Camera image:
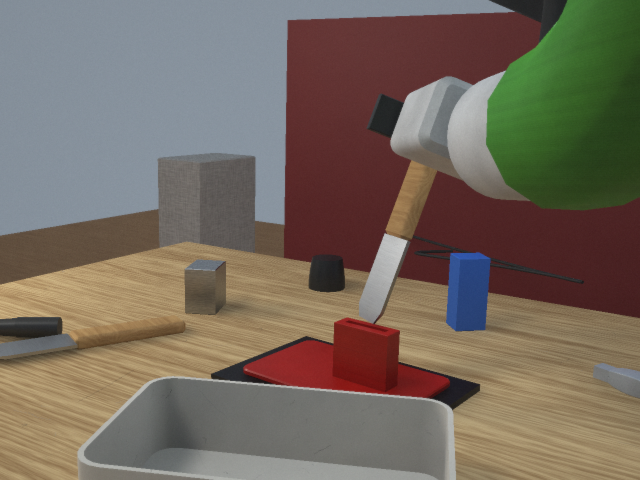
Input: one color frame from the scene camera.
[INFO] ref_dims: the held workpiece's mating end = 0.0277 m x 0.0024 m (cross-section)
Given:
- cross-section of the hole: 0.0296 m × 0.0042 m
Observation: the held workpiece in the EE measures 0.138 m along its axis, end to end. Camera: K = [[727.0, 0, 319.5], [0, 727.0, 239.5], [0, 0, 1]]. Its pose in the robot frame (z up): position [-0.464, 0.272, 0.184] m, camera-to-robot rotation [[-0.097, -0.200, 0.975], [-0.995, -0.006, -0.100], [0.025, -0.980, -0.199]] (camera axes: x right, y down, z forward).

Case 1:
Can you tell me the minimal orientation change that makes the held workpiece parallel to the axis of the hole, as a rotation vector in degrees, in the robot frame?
[-20, -8, 0]
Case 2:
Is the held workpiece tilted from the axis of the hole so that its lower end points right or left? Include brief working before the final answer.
Lower end at (366, 320)
50 mm back along its center line: (394, 244)
If it were straight, that would be at (369, 241)
The difference has a component of 25.2 px right
At about 1.63 px/mm, that's 25.2 / 1.63 = 15.5 mm
Its upper end leans asin(15.5 / 50) = 18° that way, so its lower end points left
Answer: left
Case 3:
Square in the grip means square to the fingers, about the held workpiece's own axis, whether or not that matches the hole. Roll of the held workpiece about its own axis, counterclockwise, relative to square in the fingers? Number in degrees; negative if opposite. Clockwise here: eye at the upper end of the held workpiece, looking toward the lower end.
17
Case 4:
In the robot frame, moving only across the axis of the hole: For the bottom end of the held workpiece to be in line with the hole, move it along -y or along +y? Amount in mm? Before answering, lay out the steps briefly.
Move right ≈ 0.1 mm, along [-0.17, -0.99, 0.00]
Move to the far side ≈ -6.4 mm, along [0.99, -0.17, 0.00]
y: 0.1 × -0.99 + -6.4 × -0.17 = 1.0 mm
Answer: +y, 1.0 mm
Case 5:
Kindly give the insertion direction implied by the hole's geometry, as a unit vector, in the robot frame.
[0.00, 0.00, -1.00]
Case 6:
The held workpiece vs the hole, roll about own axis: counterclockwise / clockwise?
clockwise
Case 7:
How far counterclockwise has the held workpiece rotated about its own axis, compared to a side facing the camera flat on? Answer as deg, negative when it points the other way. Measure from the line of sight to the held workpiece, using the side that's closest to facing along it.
32
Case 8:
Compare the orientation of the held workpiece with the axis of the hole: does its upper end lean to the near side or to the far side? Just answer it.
far side
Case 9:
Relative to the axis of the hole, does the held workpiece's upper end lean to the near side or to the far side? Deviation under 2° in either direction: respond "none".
far side
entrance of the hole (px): (366, 326)
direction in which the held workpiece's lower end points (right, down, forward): [-0.35, 0.94, 0.02]
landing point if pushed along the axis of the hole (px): (366, 322)
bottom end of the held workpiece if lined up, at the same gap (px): (366, 323)
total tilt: 21°
